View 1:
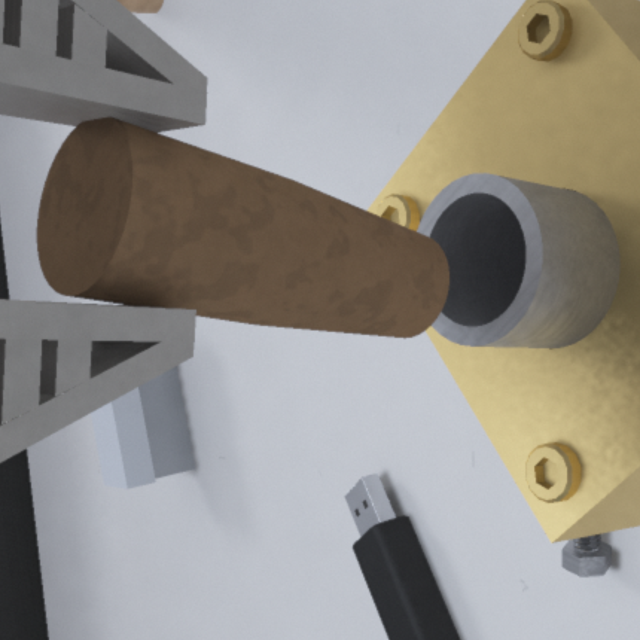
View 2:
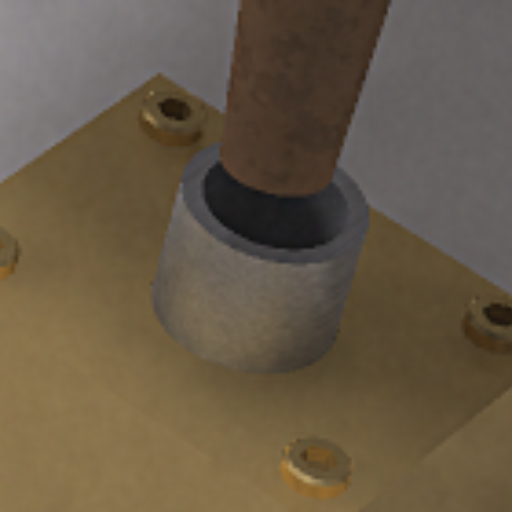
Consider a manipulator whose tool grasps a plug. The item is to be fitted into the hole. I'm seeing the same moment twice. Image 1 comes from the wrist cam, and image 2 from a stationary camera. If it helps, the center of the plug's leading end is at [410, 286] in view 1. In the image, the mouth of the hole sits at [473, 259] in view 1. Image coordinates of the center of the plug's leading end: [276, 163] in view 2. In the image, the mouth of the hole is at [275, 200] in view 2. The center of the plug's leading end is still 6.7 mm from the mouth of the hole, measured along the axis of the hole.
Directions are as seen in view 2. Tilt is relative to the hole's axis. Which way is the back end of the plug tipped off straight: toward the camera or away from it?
The back end is tipped away from the camera.

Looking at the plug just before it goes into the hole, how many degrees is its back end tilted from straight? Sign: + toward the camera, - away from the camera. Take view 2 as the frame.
-6°

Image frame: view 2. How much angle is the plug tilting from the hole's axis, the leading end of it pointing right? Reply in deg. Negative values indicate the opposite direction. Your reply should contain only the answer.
2

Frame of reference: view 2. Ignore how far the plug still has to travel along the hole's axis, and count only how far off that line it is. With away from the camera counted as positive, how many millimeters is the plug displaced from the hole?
-3.6 mm
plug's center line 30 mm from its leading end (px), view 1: [141, 219]
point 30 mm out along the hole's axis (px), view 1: [226, 232]
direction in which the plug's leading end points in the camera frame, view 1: [0.69, 0.14, 0.71]
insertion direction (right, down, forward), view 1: [0.70, 0.03, 0.72]
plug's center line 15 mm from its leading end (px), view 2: [309, 18]
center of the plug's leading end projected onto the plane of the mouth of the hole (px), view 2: [259, 221]
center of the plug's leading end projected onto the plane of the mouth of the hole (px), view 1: [456, 289]

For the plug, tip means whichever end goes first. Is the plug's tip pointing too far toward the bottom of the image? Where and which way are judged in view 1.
Yes

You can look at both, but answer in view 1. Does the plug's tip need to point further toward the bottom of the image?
No
